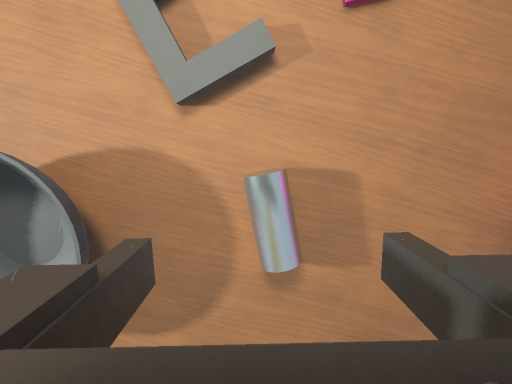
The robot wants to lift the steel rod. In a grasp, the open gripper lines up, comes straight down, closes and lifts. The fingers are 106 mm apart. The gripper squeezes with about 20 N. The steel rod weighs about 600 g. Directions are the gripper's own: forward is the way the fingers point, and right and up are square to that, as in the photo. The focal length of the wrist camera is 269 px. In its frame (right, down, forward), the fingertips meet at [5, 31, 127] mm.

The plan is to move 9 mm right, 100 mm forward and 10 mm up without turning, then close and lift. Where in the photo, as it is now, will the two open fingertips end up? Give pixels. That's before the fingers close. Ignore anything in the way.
[209, 198] and [336, 195]

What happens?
It's held firmly, and lifts cleanly.

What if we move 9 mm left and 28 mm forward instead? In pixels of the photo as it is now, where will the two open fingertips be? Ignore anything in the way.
[156, 239] and [342, 235]

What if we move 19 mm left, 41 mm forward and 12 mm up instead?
[147, 213] and [320, 209]
